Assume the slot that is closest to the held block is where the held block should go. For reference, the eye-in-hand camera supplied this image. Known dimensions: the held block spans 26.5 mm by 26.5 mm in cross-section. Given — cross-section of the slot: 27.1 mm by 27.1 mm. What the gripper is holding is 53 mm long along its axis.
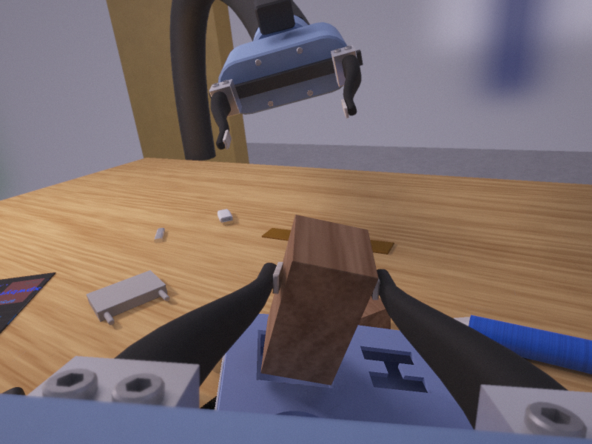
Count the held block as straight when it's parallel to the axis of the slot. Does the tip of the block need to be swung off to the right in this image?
Yes.
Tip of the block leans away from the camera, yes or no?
Yes
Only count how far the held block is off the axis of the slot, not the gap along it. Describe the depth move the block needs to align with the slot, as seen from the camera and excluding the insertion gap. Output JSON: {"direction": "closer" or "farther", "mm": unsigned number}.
{"direction": "farther", "mm": 3.2}
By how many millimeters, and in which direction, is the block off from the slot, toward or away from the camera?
3.2 mm toward the camera
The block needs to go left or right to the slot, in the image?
Left
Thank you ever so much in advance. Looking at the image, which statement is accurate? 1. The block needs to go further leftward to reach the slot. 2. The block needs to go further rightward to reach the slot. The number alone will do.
1
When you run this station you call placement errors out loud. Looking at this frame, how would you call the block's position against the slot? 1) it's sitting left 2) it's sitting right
2
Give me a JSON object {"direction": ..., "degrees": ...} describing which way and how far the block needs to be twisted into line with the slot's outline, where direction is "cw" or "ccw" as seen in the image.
{"direction": "ccw", "degrees": 4}
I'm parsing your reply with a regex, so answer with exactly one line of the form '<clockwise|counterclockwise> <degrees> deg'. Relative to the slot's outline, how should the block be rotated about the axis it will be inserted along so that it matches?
counterclockwise 4 deg
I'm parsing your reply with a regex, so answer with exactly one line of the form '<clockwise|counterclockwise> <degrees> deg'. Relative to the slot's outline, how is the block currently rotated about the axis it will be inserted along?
clockwise 4 deg
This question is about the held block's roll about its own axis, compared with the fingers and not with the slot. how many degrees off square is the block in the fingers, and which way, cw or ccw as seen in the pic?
2° ccw
